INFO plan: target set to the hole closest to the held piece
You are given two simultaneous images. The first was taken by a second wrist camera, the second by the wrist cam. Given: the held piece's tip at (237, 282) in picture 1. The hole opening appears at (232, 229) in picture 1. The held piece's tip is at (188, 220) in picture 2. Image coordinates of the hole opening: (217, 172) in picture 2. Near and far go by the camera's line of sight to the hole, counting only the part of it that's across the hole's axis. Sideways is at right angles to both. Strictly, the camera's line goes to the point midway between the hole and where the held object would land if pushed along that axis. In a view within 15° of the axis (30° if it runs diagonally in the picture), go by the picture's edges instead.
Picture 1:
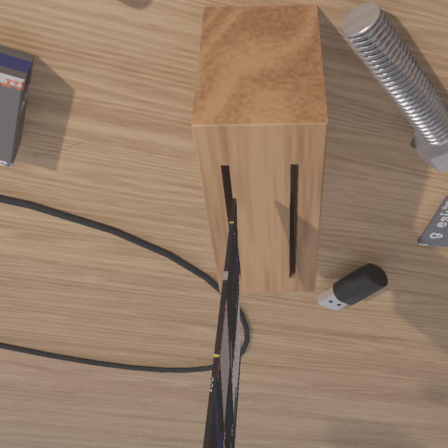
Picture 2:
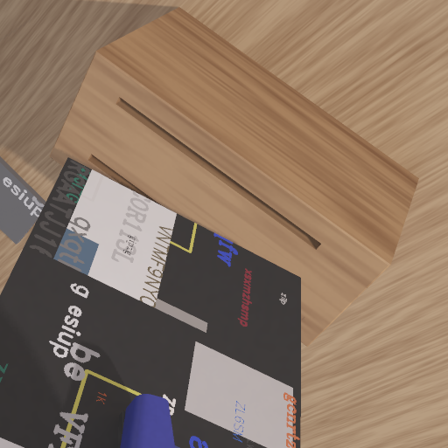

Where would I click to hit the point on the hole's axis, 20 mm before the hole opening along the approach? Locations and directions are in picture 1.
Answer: (229, 292)
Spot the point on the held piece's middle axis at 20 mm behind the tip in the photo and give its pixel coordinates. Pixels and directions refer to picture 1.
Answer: (232, 342)
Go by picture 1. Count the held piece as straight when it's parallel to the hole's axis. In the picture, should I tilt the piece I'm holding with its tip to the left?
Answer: Yes
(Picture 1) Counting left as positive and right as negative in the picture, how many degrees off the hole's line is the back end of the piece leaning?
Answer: 2°
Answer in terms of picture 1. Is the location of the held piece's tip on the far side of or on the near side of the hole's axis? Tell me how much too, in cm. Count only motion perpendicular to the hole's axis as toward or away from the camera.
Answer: near side, 0.2 cm
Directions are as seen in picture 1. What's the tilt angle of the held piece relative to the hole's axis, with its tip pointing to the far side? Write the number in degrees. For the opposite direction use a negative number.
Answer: 17
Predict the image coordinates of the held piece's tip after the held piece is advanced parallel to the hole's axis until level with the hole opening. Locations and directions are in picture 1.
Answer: (239, 225)
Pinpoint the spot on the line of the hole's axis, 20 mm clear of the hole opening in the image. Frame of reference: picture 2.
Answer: (181, 212)
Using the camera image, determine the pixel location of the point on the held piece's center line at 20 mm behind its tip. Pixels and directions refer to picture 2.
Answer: (174, 285)
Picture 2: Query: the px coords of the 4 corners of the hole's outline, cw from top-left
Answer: (120, 97), (320, 242), (314, 248), (116, 104)
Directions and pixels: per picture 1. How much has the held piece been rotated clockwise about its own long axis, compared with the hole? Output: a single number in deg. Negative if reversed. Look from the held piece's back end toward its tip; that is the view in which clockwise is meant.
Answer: 1
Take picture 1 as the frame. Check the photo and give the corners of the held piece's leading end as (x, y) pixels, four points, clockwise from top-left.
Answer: (232, 202), (236, 202), (241, 349), (238, 349)
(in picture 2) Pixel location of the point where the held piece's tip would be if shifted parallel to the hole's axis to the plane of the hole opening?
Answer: (219, 184)
